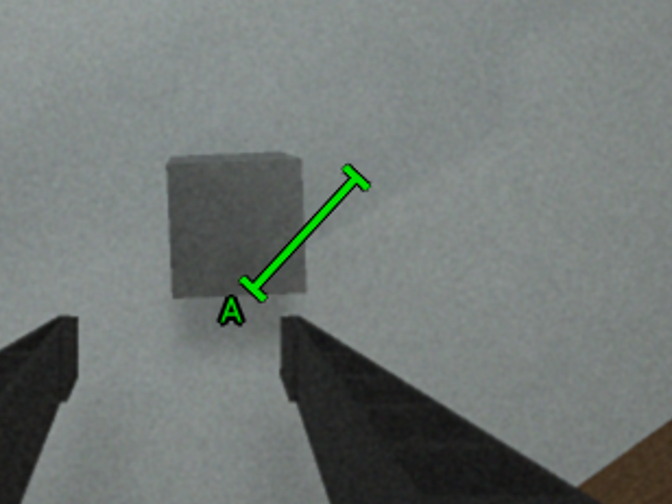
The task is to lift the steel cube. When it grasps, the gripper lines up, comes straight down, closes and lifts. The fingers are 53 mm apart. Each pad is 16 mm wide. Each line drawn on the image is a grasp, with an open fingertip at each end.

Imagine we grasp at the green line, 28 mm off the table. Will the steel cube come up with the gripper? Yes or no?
No
